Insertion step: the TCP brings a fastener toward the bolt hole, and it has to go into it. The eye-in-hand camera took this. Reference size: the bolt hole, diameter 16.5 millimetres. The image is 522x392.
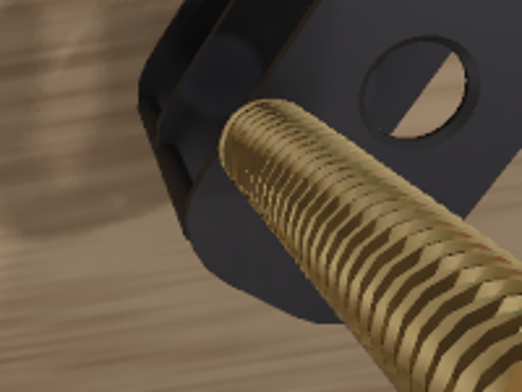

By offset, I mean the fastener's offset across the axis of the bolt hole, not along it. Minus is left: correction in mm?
23.7 mm
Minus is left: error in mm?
-23.7 mm
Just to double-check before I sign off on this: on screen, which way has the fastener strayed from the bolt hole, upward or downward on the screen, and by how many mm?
Downward, 7.8 mm
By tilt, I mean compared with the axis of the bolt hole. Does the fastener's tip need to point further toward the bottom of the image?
No
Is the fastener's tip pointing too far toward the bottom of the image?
Yes
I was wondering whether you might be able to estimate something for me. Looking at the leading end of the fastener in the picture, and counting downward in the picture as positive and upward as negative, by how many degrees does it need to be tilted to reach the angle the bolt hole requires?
-8°
